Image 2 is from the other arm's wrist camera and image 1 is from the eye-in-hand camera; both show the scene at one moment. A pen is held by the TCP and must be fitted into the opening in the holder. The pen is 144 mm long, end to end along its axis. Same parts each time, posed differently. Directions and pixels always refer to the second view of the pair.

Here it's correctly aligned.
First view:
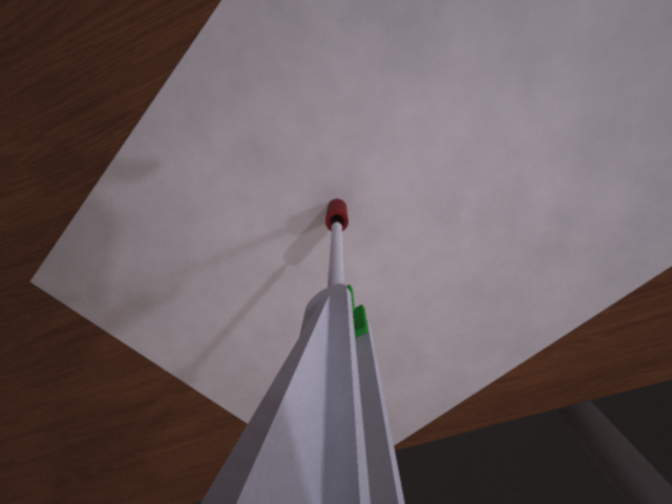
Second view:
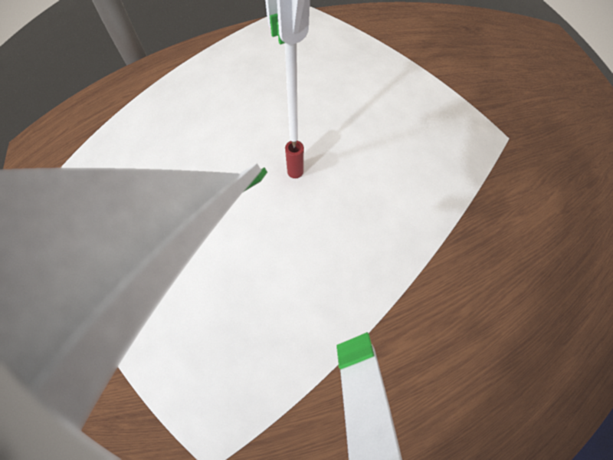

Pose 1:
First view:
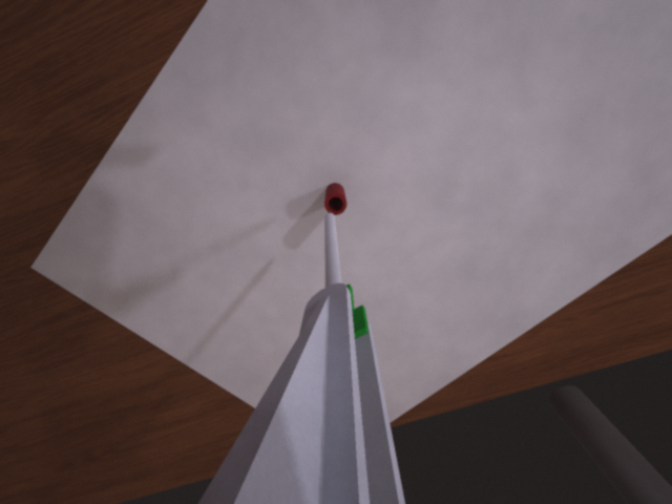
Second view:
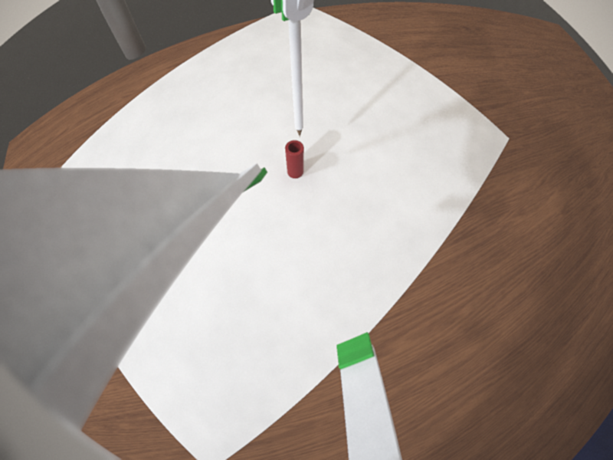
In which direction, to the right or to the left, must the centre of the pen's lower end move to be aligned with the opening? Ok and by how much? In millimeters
5.1 mm left

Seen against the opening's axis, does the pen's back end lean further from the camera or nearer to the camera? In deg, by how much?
2 deg further

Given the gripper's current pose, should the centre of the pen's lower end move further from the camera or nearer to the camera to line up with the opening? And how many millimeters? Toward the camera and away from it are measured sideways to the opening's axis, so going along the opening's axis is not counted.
2.5 mm nearer
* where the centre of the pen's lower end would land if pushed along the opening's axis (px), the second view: (299, 145)

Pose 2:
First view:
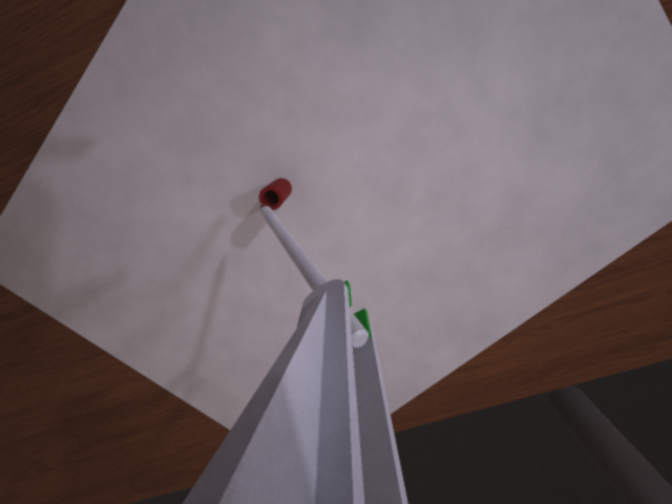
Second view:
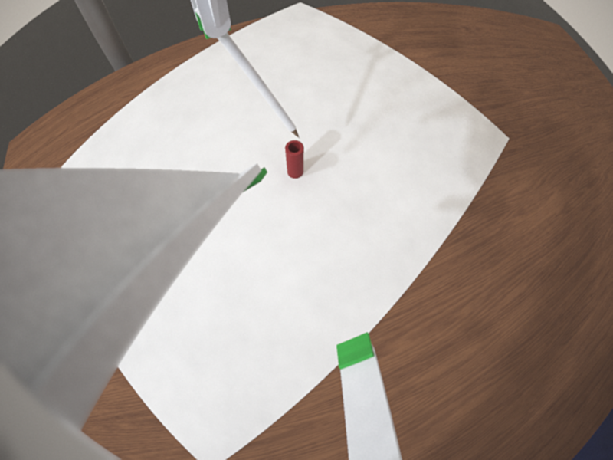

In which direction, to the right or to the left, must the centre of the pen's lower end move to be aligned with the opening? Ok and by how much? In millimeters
5.0 mm left

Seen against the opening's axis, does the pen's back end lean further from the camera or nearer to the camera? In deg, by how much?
8 deg further

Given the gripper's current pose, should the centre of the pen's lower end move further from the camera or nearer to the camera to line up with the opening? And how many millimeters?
2.2 mm nearer
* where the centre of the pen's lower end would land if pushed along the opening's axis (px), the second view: (299, 145)

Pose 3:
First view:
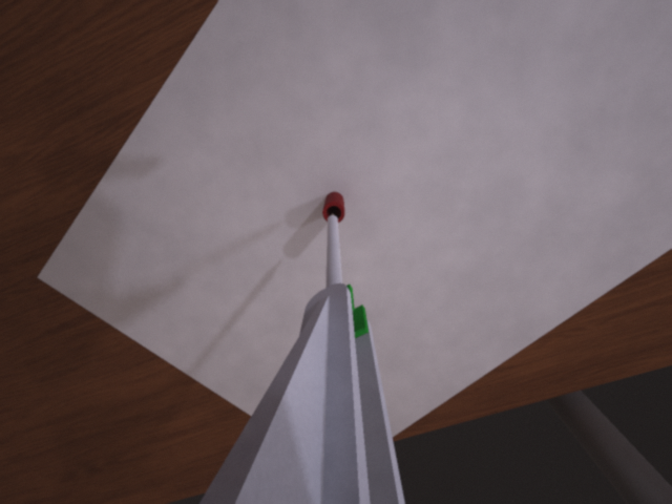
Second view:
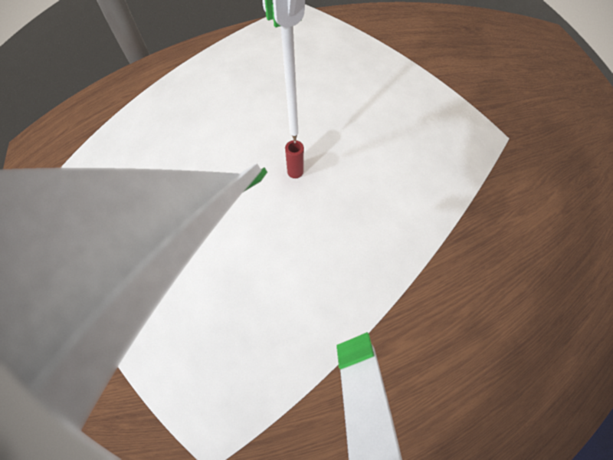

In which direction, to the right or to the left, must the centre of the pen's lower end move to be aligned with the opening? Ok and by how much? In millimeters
0.8 mm left

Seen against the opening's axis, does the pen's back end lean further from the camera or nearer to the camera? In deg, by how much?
3 deg further

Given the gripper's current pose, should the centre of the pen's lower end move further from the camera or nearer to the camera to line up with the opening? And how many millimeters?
1.4 mm further
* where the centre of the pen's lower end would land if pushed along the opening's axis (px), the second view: (295, 148)

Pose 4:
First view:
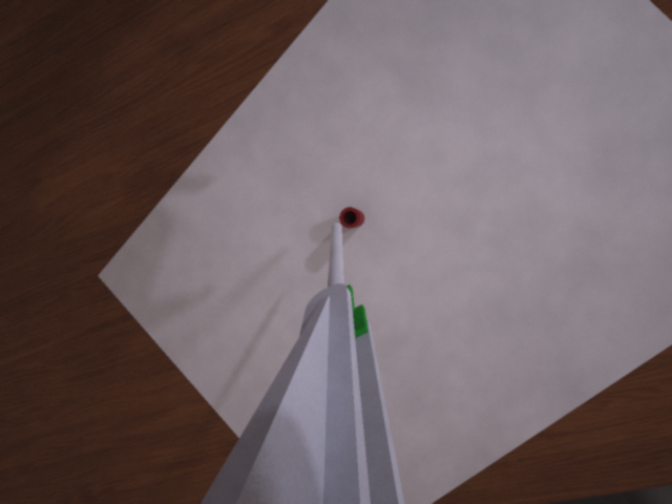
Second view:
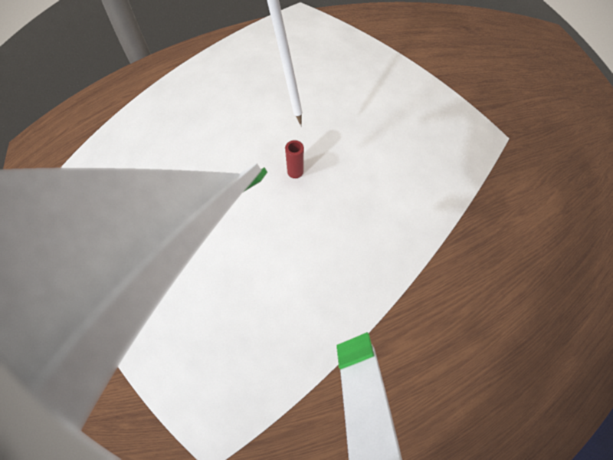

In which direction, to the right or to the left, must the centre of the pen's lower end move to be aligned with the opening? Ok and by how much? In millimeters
6.5 mm left

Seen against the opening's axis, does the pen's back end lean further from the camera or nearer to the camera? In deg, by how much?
16 deg further

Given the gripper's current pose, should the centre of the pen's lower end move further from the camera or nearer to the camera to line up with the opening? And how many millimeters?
3.7 mm nearer
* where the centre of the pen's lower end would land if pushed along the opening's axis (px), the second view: (301, 143)

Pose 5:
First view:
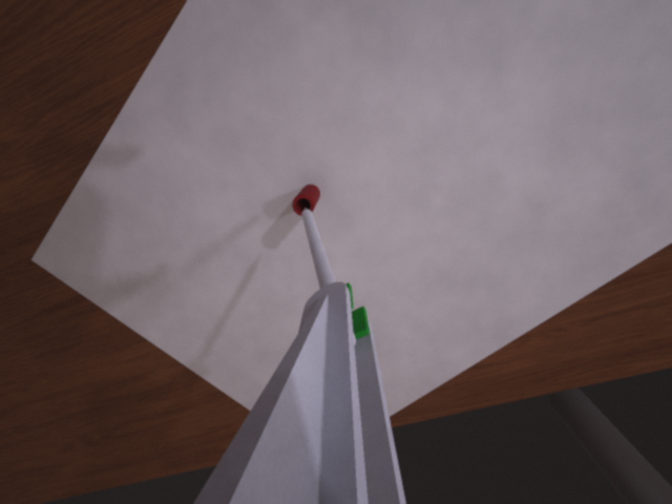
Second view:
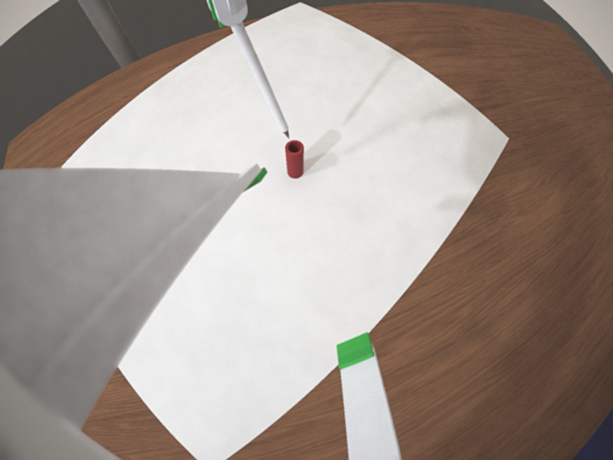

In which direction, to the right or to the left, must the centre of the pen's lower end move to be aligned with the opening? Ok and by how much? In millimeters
4.2 mm right

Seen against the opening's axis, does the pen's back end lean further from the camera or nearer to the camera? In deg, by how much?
4 deg further

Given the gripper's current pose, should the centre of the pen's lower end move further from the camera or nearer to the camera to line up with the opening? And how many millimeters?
2.0 mm further
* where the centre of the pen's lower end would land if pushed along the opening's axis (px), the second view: (289, 149)
